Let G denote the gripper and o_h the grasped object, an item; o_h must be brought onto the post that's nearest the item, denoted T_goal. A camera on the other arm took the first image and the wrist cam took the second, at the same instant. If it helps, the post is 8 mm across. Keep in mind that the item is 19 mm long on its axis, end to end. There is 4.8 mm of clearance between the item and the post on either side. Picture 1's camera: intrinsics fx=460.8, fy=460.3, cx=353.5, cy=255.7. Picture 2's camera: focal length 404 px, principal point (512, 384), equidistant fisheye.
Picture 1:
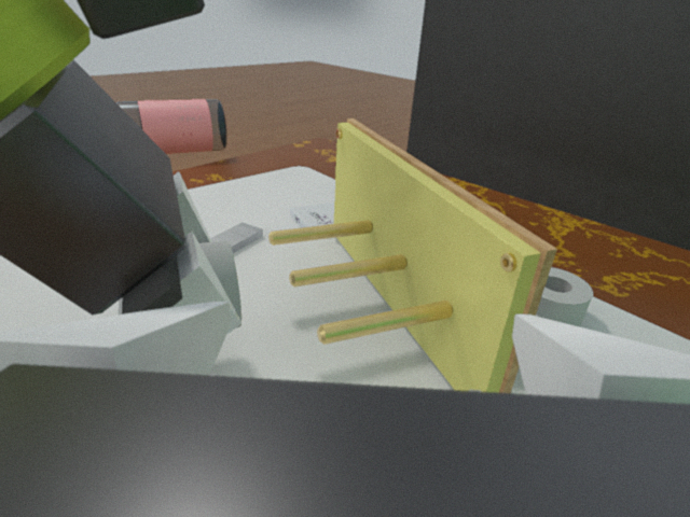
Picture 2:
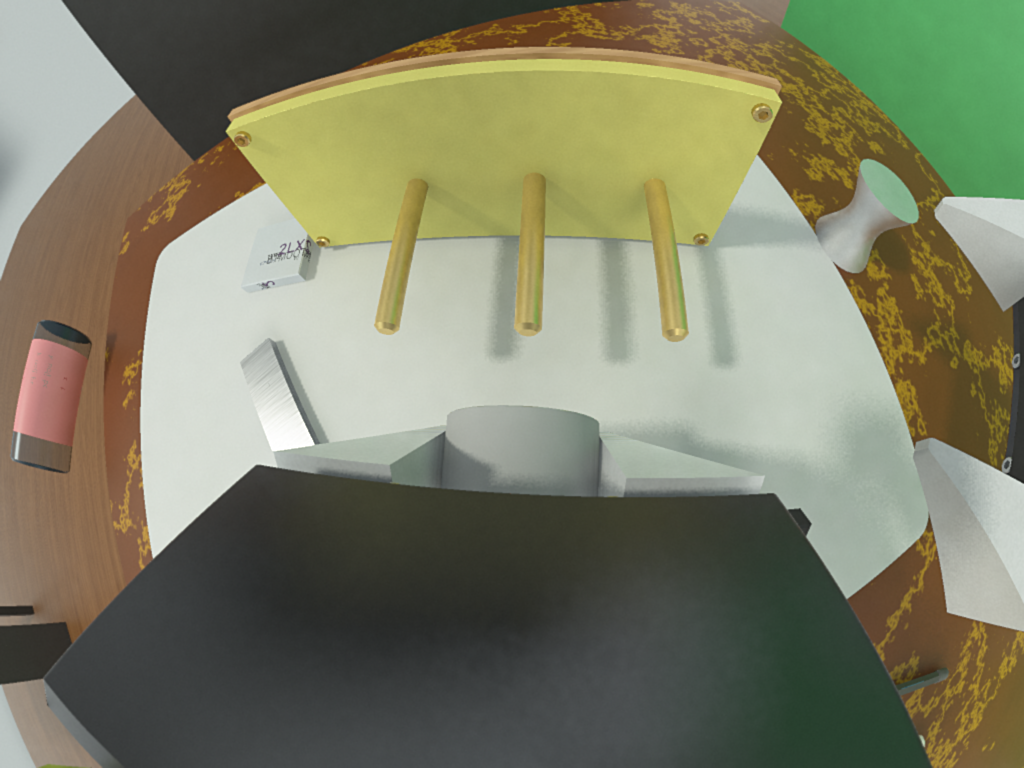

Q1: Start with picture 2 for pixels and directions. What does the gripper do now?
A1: It's lined up and straight, so guide it straight on.
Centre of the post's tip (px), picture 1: (290, 279)
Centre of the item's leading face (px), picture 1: (233, 283)
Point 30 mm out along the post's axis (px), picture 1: (225, 289)
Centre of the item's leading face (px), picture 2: (523, 422)
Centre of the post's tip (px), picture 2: (527, 332)
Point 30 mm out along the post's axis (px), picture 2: (522, 438)
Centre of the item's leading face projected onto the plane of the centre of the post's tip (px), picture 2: (527, 329)
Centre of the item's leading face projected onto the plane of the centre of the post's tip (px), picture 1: (290, 275)
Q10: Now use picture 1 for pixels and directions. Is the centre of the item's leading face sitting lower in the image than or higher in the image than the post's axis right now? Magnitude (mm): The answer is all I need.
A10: 2 mm higher
